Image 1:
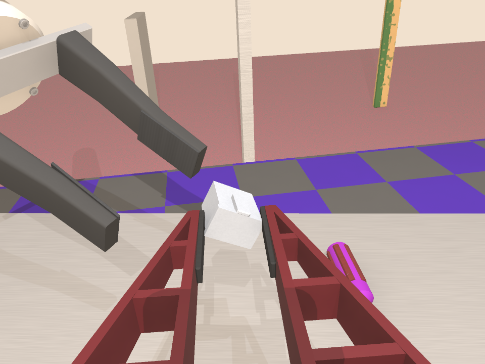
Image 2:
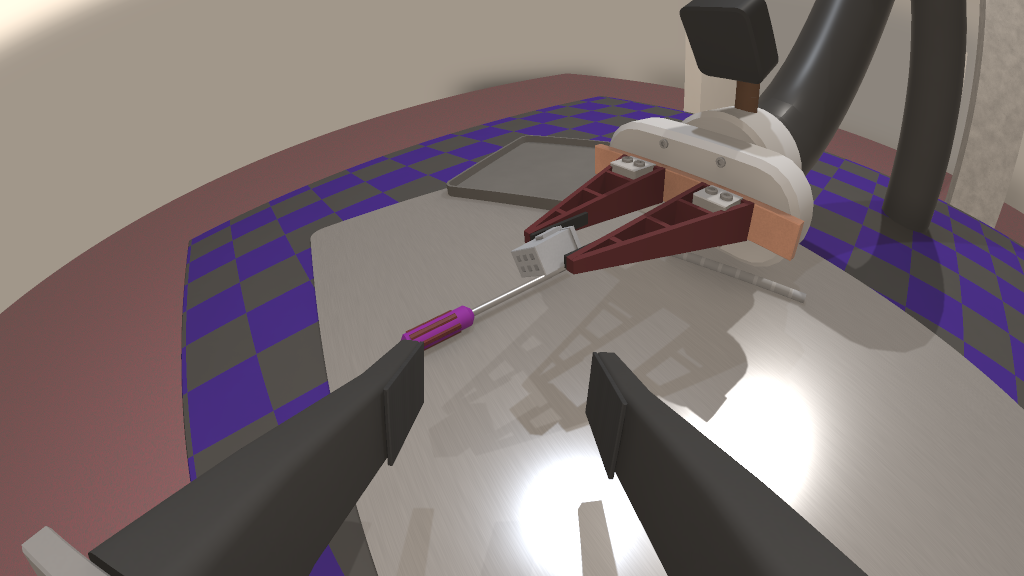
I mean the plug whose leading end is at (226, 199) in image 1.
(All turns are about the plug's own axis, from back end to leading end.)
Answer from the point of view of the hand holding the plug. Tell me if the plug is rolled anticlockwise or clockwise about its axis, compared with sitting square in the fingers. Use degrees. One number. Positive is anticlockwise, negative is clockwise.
-28

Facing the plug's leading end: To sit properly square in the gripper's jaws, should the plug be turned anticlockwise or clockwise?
Clockwise

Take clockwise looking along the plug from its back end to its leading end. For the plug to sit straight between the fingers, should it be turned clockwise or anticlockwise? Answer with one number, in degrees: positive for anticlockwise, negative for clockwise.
28
